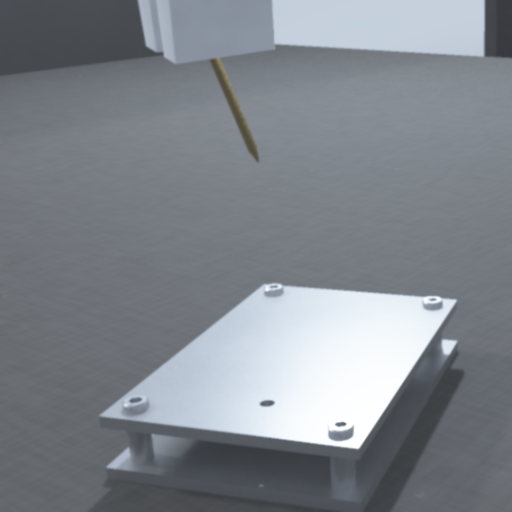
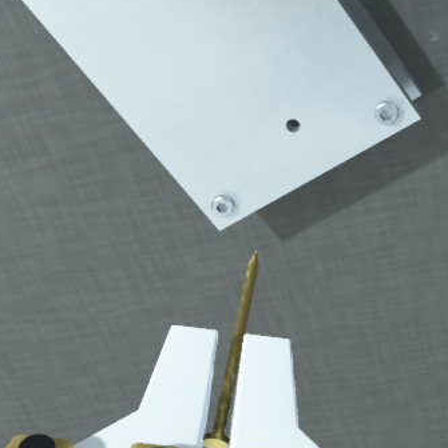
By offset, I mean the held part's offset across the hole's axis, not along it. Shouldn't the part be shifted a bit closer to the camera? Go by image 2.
No
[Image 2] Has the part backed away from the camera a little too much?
No
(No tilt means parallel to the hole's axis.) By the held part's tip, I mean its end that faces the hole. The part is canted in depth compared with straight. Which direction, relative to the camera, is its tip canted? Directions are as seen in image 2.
Toward the camera
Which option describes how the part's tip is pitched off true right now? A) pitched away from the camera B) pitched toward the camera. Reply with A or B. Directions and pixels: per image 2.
B
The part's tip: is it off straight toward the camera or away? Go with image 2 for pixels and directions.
Toward, by 19°.
